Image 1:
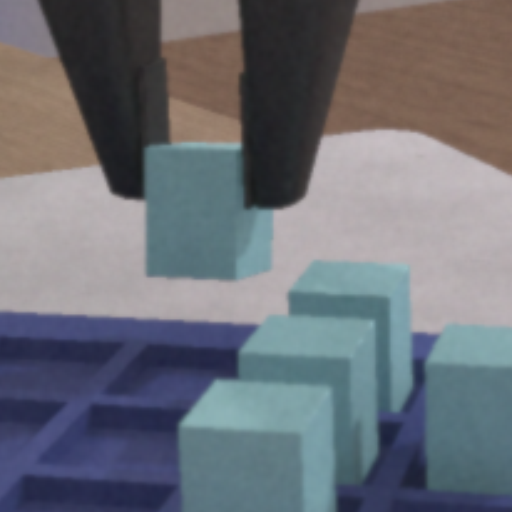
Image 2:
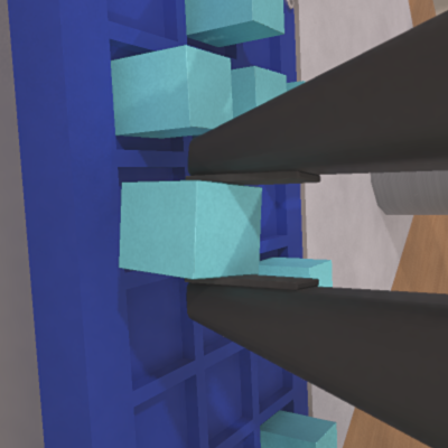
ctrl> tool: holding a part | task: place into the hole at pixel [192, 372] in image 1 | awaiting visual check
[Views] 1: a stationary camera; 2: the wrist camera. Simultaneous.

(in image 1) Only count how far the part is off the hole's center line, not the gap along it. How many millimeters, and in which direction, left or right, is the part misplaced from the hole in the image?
4.3 mm, right
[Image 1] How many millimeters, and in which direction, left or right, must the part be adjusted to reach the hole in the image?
4.3 mm, left
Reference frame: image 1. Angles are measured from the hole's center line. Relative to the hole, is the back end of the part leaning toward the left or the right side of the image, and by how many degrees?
Toward the right side, 3 degrees
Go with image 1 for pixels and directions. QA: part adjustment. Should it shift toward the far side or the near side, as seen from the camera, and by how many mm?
Near side, 16.1 mm
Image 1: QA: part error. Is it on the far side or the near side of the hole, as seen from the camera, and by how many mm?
Far side, 16.1 mm
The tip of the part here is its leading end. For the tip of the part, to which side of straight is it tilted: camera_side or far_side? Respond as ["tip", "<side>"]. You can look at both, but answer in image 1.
["tip", "camera_side"]
